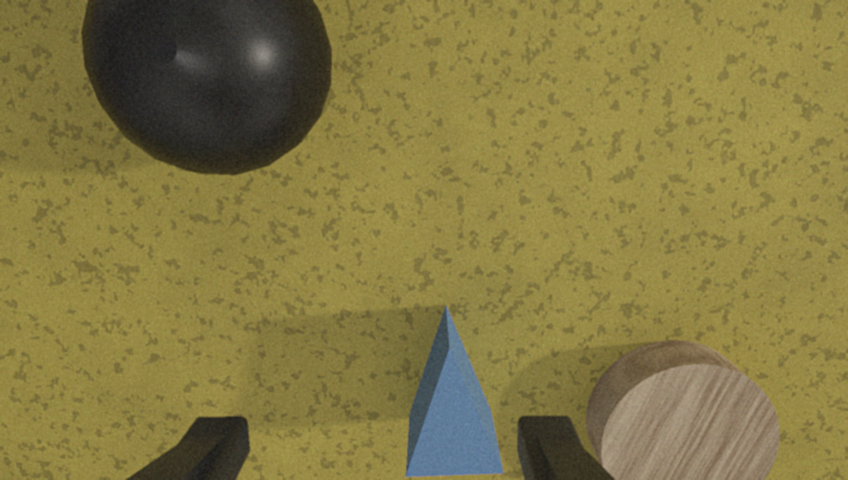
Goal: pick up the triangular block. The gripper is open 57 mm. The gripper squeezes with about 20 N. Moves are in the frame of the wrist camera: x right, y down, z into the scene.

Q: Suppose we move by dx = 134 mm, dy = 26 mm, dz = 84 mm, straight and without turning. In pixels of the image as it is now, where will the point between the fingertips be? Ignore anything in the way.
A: (771, 426)

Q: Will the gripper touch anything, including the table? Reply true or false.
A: false

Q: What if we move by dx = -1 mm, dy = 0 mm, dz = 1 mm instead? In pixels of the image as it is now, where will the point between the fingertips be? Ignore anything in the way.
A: (376, 433)

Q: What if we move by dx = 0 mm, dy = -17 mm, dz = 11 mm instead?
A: (386, 344)

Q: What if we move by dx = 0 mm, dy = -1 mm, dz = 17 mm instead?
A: (388, 405)

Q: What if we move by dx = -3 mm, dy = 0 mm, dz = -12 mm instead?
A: (360, 455)
